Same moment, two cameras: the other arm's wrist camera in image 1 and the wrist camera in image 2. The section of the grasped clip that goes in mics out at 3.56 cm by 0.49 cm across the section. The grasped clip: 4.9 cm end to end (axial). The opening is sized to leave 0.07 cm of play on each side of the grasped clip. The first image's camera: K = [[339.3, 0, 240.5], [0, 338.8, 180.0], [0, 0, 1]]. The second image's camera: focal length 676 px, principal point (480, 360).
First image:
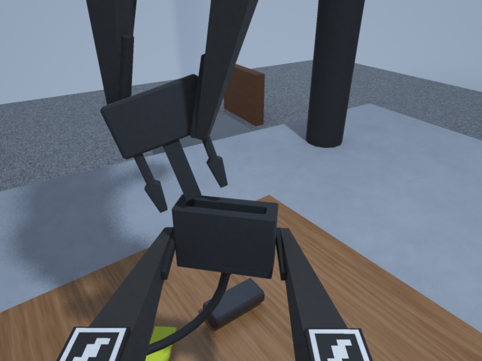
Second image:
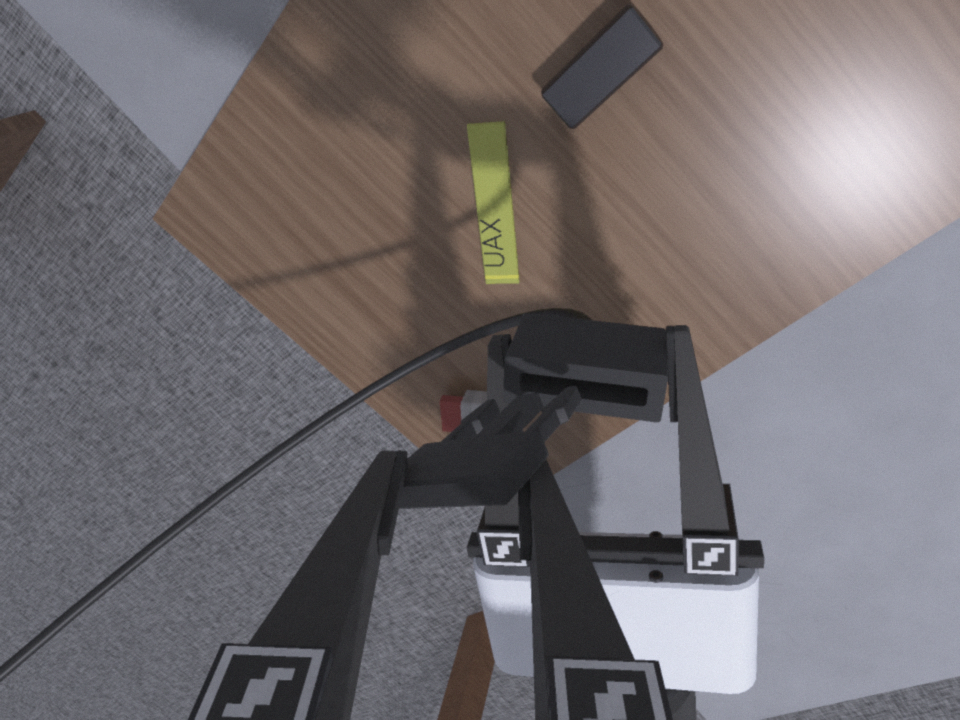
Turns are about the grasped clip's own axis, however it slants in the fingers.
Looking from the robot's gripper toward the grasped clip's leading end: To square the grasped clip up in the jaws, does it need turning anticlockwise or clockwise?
clockwise
